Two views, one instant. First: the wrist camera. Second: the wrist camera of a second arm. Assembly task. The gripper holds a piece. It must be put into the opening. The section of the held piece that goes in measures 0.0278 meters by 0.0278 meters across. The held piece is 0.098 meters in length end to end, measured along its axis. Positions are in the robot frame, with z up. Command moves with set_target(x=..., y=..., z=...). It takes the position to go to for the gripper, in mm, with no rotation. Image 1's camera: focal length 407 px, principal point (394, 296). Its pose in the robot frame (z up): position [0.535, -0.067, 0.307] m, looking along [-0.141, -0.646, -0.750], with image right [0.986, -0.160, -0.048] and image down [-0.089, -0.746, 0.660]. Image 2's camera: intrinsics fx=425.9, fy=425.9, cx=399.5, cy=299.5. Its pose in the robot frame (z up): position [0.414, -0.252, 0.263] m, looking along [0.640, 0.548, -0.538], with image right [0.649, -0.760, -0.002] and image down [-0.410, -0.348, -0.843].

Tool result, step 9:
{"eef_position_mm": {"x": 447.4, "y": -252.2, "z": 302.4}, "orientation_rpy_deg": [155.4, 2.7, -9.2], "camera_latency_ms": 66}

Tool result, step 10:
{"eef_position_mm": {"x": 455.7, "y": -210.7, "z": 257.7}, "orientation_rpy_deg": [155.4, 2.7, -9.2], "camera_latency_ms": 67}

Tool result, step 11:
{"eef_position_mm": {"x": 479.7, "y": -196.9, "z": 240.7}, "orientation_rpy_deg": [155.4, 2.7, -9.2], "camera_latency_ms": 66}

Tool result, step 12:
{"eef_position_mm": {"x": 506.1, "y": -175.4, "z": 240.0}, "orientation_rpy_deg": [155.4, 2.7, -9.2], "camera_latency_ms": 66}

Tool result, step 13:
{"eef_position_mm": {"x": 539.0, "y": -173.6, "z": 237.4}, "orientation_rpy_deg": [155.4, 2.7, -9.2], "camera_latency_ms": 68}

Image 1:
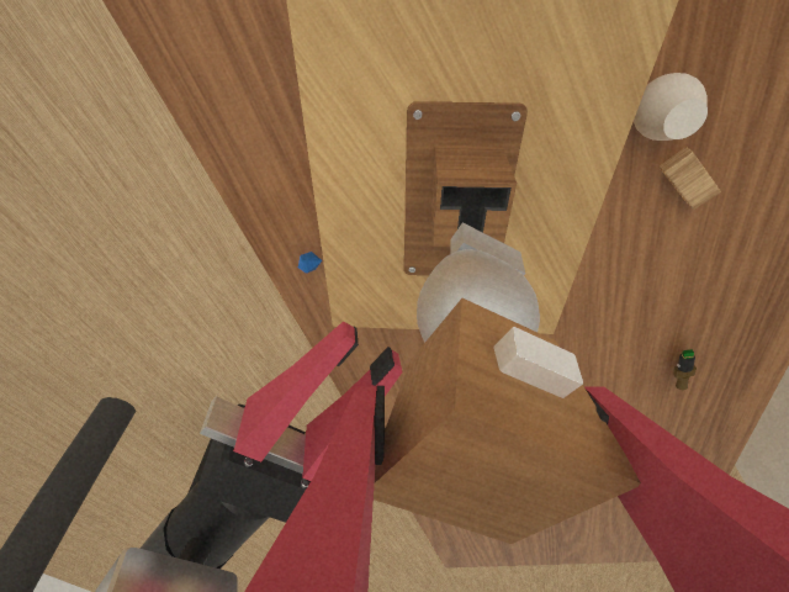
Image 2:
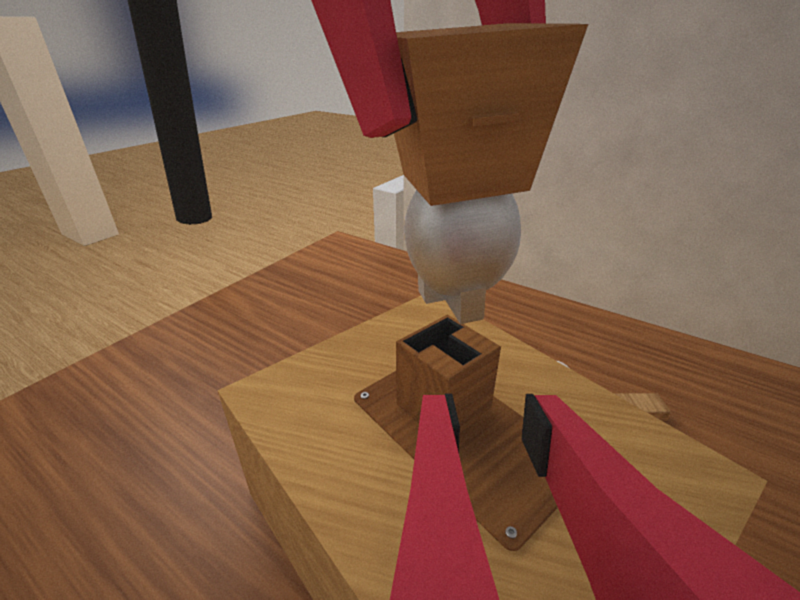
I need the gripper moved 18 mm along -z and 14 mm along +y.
set_target(x=539.0, y=-159.6, z=219.4)
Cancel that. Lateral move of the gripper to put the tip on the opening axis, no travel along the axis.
set_target(x=541.3, y=-167.9, z=237.4)
